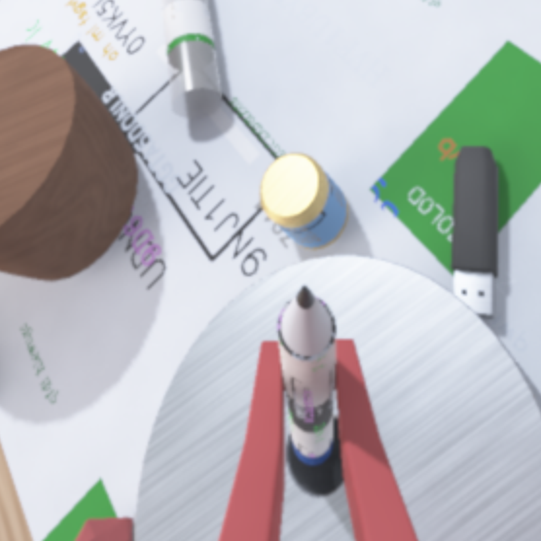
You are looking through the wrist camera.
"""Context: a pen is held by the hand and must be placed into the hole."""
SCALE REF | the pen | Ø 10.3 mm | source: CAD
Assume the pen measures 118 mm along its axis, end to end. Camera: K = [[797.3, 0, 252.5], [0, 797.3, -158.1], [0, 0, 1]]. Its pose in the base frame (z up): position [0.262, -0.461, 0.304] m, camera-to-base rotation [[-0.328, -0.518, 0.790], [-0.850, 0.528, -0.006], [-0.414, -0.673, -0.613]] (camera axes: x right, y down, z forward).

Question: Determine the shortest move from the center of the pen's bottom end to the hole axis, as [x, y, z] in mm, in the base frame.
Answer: [-1.6, 0.5, 0.0]

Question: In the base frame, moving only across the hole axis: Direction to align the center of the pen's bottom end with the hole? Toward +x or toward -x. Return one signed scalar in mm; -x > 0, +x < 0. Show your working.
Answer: Move toward the bottom of the picture ≈ 1.4 mm, along [-0.66, 0.75, 0.00]
Move away from the viewer ≈ -0.8 mm, along [0.75, 0.66, 0.00]
x: 1.4 × -0.66 + -0.8 × 0.75 = -1.5 mm
So: 1.5

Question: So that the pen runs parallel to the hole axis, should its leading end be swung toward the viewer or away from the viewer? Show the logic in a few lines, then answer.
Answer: Leading end at [312, 440]
50 mm back along its center line: [310, 393]
If it were straight, that would be at [228, 392]
The difference has a component of 70.3 px toward the viewer
At about 4.29 px/mm, that's 70.3 / 4.29 = 16.4 mm
Its rear end leans asin(16.4 / 50) = 19° that way, so its leading end points away from the viewer
So: toward

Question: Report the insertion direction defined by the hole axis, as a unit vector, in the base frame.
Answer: [0.00, 0.00, -1.00]

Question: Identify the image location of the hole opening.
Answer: [318, 451]

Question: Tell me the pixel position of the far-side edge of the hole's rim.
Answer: [290, 435]

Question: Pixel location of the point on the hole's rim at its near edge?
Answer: [348, 468]

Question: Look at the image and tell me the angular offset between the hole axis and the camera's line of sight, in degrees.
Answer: 23°

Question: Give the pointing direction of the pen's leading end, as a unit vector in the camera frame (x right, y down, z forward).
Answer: [0.06, 0.72, 0.69]

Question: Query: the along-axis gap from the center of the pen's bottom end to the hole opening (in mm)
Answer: 4.0 mm

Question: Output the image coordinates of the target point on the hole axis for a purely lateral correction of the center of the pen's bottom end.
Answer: [313, 448]

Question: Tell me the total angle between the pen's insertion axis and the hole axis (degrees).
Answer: 21°
